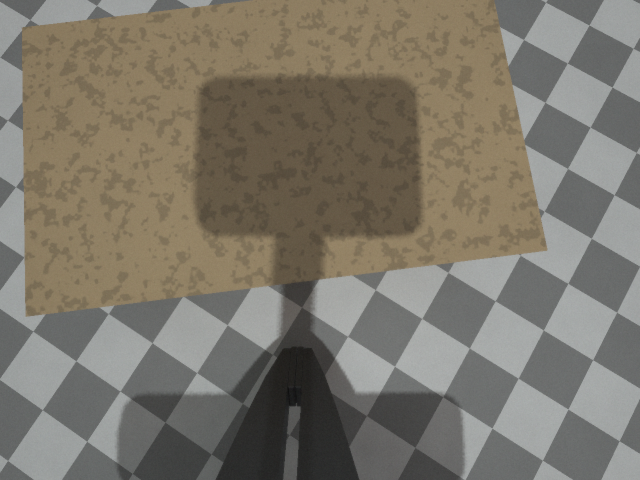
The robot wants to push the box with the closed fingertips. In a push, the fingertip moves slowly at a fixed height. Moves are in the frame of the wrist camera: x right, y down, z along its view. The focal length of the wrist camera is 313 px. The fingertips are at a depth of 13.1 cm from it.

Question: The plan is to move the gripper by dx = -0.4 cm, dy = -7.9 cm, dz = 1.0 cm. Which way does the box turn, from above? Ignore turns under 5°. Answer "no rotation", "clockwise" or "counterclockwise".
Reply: no rotation
